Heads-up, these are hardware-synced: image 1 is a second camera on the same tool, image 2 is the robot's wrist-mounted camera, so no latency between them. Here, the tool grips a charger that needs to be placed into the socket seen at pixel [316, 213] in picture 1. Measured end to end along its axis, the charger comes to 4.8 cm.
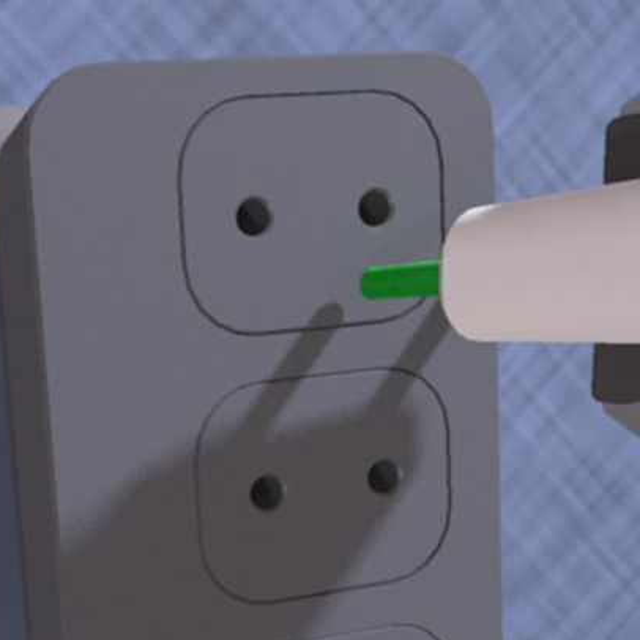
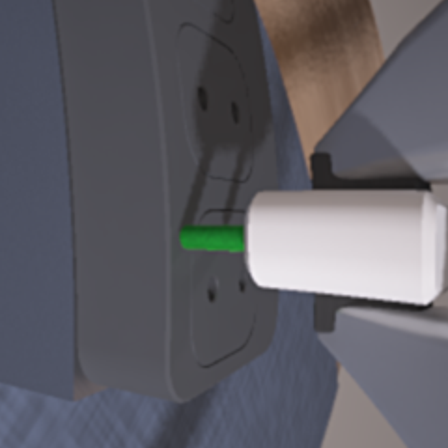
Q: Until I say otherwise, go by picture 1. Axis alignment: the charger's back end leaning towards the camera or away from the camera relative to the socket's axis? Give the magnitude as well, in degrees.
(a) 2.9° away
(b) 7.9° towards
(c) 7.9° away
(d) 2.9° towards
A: c

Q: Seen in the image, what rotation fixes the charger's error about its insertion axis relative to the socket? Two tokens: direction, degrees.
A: anticlockwise 1.6

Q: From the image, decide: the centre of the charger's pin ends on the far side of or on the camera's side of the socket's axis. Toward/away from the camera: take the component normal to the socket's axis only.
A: far side

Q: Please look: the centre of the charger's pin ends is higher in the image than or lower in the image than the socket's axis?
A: lower

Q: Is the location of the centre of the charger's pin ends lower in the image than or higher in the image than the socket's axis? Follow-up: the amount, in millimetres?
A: 11.9 mm lower
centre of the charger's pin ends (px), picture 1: (420, 281)
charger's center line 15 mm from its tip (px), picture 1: (533, 272)
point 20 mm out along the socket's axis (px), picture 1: (433, 183)
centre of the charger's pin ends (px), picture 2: (210, 236)
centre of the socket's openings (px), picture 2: (229, 284)
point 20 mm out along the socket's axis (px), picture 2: (313, 291)
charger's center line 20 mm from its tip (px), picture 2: (301, 239)
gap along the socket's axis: 1.7 mm
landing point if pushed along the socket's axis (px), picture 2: (203, 236)
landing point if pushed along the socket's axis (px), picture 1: (410, 282)
